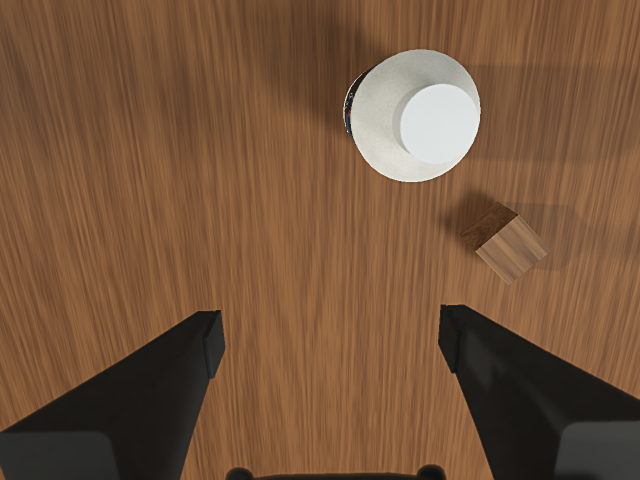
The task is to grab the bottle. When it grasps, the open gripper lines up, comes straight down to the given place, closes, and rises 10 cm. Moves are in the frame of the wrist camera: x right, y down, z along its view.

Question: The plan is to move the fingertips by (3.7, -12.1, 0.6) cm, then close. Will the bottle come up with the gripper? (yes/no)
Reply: no
